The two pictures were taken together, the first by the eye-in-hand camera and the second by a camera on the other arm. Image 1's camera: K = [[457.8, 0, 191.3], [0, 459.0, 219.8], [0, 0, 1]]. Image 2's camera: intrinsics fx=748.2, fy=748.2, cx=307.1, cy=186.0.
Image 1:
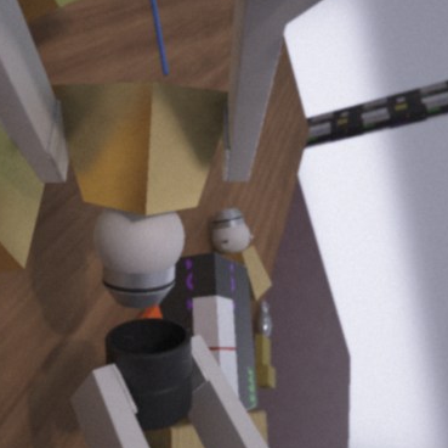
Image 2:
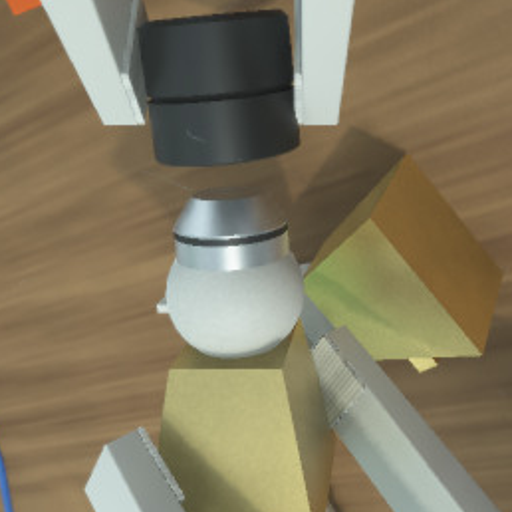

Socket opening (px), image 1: x=148, y=335
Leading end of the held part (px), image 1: x=138, y=299
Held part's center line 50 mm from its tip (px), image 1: x=141, y=135
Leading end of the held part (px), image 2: x=228, y=192
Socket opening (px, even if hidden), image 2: x=228, y=152
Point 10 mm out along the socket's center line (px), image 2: x=235, y=205
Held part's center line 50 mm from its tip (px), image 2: x=246, y=432
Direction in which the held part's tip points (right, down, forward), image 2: [-0.05, -0.98, -0.19]
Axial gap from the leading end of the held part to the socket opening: 0.90 cm
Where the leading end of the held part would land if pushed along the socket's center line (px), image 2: x=222, y=146
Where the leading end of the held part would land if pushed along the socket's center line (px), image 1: x=139, y=326

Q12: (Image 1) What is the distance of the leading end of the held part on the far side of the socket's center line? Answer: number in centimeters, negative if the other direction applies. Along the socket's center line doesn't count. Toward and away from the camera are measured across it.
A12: 0.67

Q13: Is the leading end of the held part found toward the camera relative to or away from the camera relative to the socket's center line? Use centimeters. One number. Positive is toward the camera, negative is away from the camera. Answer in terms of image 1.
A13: -0.67

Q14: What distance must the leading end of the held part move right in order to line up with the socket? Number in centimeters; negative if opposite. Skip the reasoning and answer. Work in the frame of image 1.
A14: 0.28

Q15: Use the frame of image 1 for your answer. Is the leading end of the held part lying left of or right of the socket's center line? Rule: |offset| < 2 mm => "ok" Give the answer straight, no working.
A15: Left

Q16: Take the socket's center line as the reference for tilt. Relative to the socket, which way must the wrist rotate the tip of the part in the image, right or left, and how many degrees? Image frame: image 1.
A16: Right, 2.8 degrees

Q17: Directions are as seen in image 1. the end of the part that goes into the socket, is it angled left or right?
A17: left
